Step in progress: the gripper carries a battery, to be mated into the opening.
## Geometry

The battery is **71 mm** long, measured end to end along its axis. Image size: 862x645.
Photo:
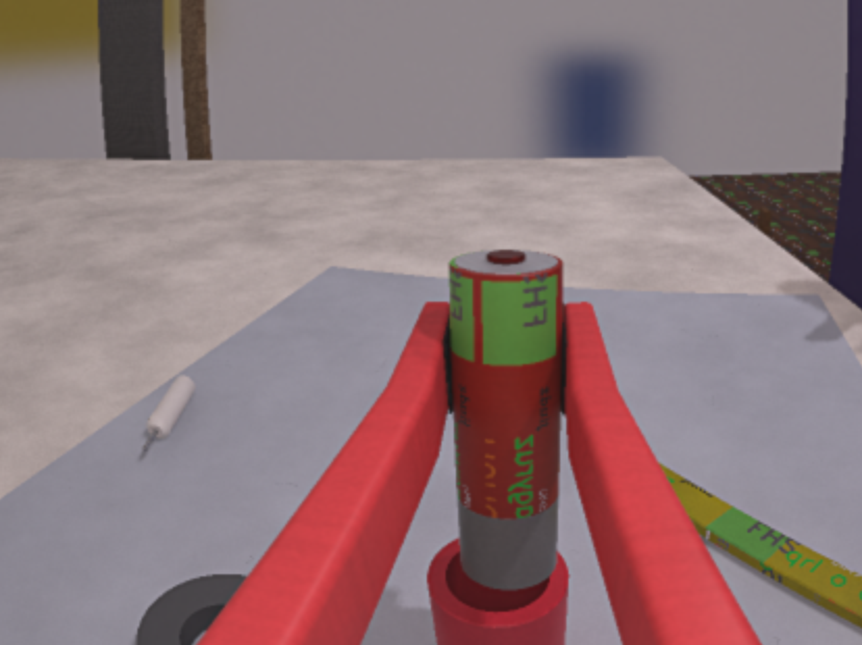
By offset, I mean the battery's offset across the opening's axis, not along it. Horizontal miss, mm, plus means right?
2.5 mm

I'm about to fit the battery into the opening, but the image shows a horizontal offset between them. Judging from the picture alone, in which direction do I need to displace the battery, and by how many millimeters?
Left, 2.5 mm.

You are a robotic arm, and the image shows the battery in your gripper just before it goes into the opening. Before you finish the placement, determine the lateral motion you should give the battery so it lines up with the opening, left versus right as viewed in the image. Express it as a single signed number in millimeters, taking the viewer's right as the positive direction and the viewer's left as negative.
-2.5 mm

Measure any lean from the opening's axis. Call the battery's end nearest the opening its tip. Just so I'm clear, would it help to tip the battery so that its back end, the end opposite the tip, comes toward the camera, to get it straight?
Yes

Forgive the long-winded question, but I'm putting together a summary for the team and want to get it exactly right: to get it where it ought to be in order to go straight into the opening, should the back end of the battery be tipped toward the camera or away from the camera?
Toward

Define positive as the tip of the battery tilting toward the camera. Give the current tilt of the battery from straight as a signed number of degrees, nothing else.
6.8
